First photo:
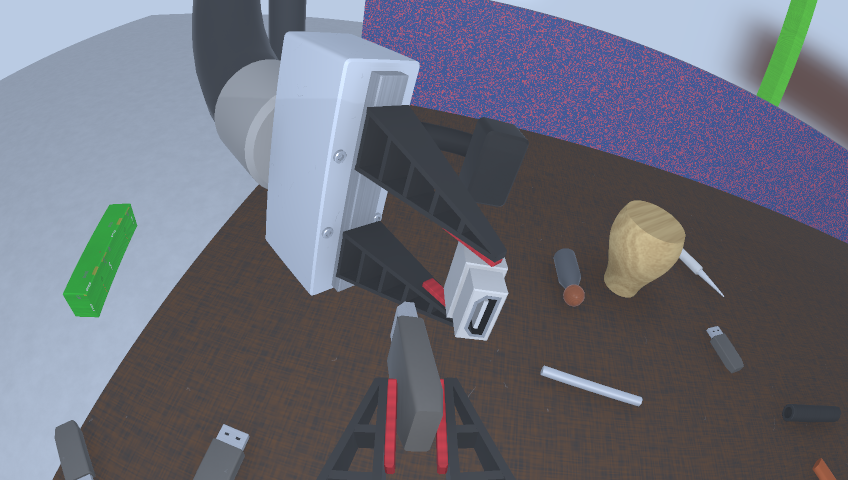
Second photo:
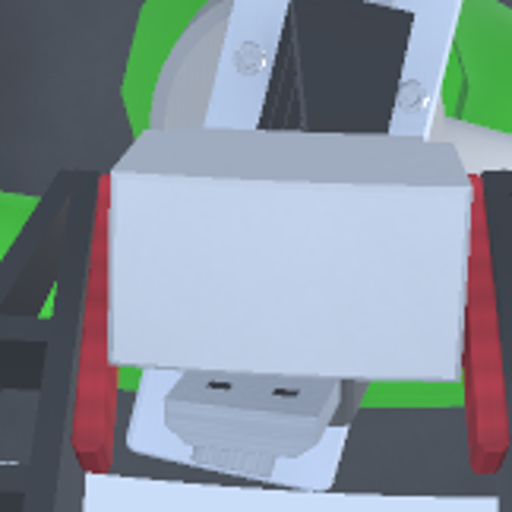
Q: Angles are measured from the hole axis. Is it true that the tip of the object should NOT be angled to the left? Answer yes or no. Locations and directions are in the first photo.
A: yes

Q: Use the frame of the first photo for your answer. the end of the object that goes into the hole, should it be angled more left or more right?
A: right

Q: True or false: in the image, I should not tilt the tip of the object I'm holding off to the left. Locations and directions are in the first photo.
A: True

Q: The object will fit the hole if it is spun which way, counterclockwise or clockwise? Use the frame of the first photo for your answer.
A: counterclockwise

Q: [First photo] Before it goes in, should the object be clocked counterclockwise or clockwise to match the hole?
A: counterclockwise

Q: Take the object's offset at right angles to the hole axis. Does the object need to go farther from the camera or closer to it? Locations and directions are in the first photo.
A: Farther from the camera, by 2.8 mm.

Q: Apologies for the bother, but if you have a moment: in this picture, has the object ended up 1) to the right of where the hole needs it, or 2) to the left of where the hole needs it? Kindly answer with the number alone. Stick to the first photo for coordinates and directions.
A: 2

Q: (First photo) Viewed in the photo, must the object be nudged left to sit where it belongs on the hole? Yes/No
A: No

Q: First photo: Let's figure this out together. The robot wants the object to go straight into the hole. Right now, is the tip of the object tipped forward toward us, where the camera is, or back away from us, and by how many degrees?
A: Back away from us, 10 degrees.
